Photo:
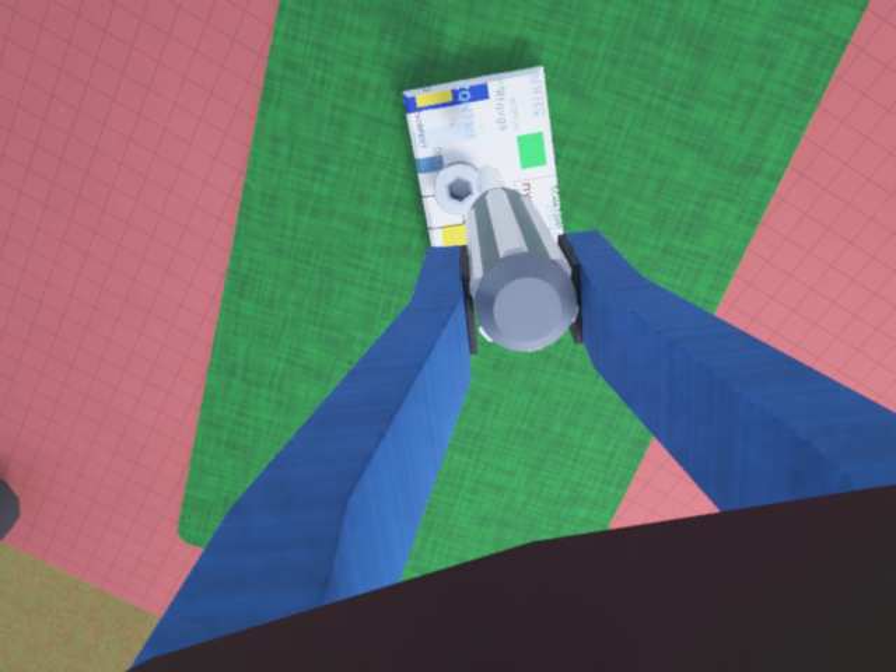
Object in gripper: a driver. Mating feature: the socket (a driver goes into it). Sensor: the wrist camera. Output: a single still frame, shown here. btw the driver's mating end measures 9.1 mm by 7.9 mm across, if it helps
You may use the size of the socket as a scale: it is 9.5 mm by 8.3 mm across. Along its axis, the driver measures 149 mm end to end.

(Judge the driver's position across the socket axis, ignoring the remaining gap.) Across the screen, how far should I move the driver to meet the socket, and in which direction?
11 mm to the left
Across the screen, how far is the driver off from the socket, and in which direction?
11 mm to the right
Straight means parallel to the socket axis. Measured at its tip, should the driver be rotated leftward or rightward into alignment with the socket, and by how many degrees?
Rightward, 4°
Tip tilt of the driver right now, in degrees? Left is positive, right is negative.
+4°
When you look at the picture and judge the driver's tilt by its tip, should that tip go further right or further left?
The tip should go further right.
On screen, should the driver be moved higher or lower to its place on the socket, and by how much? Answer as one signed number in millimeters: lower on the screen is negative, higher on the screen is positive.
-8 mm
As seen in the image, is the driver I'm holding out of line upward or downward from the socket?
upward
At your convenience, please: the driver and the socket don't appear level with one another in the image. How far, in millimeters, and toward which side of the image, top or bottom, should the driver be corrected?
Toward the bottom, 8 mm
